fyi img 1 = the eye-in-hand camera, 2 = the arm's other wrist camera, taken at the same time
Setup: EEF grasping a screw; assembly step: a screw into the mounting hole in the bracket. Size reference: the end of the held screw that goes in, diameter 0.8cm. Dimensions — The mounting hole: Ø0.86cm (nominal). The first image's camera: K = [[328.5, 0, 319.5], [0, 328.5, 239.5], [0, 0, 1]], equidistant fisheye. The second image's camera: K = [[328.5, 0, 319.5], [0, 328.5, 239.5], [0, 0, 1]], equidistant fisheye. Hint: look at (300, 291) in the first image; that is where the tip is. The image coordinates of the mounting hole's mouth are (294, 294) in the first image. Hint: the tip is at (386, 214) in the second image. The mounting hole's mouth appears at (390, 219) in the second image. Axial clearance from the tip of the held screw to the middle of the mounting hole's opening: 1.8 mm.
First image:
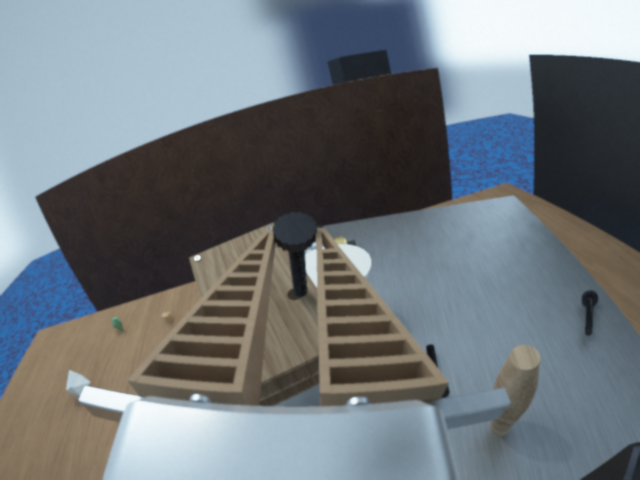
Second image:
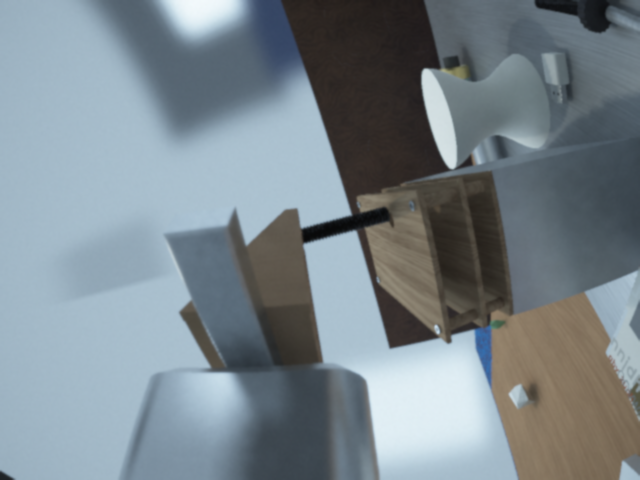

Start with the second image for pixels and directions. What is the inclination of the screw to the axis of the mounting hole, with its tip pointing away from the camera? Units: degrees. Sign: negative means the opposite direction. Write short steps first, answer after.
If it were straight, the screw would be seen about 74° from end-on
It's seen about 67° from end-on
Its rear end leans 74 - 67 = 7° nearer to the camera, so its tip points further from the camera
=> 7
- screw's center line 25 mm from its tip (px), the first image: (297, 264)
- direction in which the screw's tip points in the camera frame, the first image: [0.00, 0.65, 0.76]
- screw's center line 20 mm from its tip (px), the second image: (347, 224)
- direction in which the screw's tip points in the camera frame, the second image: [0.95, -0.26, 0.19]
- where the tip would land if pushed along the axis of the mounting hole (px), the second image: (390, 213)
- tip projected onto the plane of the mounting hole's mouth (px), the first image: (300, 293)

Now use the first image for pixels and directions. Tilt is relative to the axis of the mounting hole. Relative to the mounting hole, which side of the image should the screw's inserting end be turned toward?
Right

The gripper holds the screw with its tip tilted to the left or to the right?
The tip is tilted to the left.
